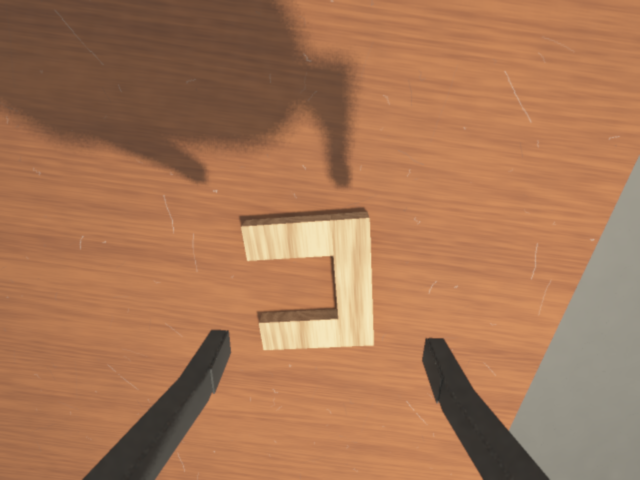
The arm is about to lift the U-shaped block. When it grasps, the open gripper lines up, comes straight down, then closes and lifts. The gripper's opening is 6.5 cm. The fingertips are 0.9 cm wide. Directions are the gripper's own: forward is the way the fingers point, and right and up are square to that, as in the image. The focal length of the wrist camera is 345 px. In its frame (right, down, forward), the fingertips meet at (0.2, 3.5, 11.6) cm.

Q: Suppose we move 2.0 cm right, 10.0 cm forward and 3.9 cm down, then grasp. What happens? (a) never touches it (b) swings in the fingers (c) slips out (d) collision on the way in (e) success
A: a

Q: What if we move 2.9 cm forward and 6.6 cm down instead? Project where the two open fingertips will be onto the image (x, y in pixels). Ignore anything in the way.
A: (257, 410) and (391, 416)

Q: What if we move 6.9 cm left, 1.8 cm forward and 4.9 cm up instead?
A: (31, 180) and (222, 185)

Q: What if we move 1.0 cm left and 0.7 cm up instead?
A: (197, 322) and (394, 329)

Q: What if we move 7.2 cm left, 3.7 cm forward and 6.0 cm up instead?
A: (55, 140) and (225, 144)

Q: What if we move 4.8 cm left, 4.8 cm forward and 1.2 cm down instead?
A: (162, 292) and (296, 296)

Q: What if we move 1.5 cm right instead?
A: (273, 343) and (468, 350)

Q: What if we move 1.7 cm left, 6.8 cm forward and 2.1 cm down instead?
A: (237, 289) and (356, 293)

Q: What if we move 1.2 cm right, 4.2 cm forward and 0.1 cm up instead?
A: (282, 279) and (428, 284)
